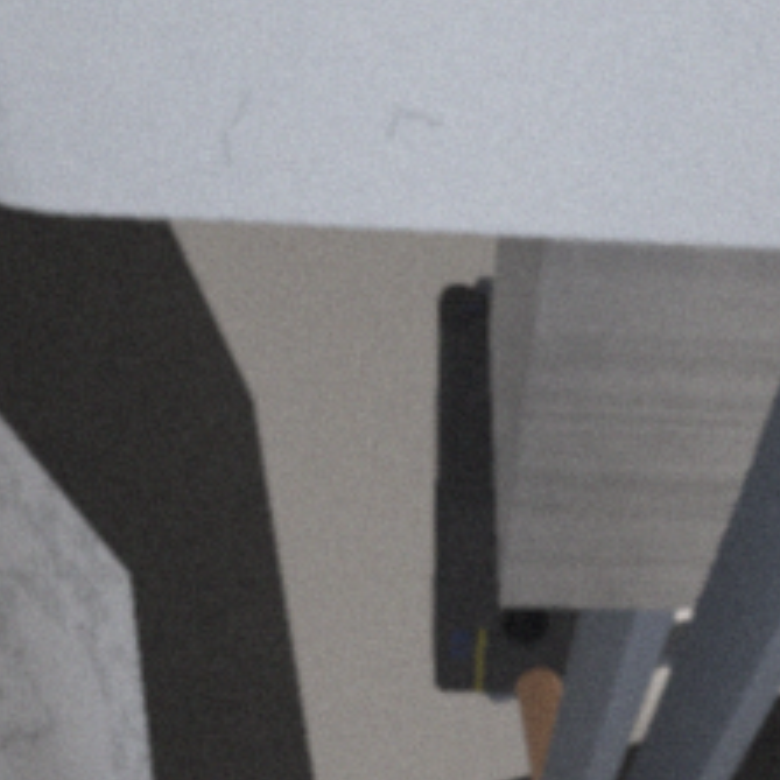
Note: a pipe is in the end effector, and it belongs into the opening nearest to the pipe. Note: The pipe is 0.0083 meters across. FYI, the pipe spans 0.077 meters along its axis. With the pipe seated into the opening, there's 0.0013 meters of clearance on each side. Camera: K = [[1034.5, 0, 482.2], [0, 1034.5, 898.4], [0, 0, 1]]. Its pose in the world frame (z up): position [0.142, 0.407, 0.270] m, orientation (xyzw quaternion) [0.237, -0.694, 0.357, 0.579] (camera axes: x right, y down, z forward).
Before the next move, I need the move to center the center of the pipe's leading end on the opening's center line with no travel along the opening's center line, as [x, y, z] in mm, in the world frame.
[-6.7, 0.0, -0.1]

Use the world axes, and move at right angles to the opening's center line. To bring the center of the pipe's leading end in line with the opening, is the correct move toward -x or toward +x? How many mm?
7 mm -x

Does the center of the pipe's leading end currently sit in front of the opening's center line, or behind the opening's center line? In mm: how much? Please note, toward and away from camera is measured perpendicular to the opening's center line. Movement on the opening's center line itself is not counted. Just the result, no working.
7 mm in front

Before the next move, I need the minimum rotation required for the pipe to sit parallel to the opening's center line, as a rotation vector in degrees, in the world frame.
[0, 0, 0]
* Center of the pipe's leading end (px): (538,689)
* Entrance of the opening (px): (526,624)
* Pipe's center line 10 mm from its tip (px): (544,715)
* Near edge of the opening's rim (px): (521,602)
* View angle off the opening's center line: 26°
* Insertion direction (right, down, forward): [-0.05, -0.64, 0.77]
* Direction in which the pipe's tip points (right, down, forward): [-0.06, -0.63, 0.77]
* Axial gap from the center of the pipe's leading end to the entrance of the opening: 42 mm
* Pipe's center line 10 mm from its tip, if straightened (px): (543,716)
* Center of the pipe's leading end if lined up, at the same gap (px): (544,719)
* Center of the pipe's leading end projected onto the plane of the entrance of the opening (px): (520,596)
